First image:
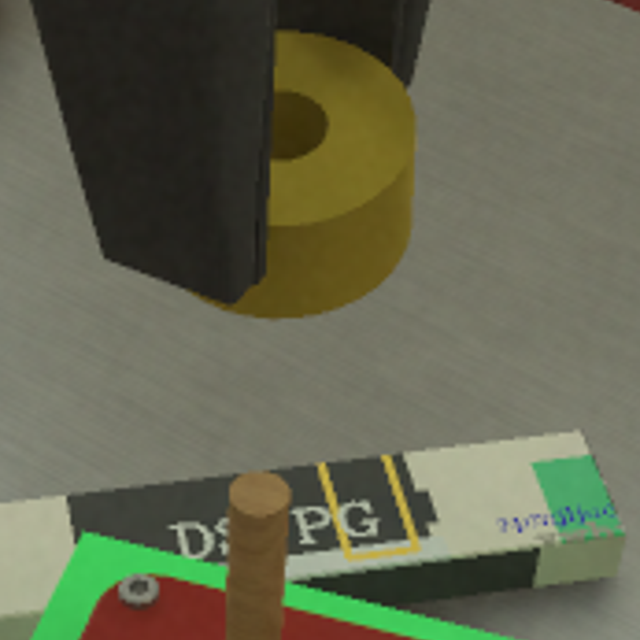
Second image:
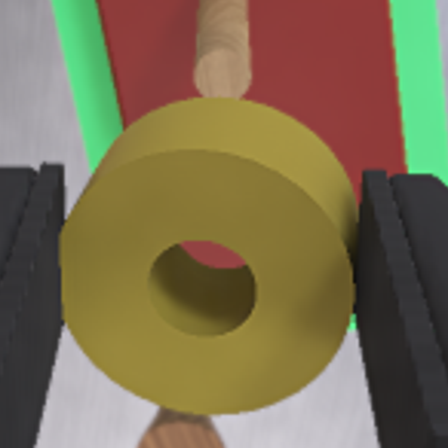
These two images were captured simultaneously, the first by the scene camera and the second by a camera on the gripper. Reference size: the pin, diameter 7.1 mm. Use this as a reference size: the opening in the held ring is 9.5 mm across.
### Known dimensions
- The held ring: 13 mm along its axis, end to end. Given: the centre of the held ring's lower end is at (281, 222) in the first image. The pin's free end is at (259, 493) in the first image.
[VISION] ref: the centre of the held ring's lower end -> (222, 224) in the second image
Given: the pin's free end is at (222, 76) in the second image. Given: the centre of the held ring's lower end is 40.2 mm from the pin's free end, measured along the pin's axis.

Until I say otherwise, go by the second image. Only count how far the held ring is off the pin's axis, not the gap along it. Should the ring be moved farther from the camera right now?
No

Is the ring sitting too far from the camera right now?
Yes

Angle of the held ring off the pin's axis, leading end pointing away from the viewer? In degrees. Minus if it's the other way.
0

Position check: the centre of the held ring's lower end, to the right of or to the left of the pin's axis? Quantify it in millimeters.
0.0 mm
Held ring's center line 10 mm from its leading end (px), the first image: (279, 149)
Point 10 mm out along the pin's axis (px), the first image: (262, 431)
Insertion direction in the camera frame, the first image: [-0.03, 0.65, 0.76]
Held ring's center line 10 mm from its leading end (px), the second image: (207, 272)
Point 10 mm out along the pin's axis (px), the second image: (222, 104)
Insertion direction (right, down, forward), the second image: [0.00, -0.44, 0.90]
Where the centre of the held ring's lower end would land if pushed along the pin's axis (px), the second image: (222, 85)
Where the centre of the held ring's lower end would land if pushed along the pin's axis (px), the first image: (268, 496)
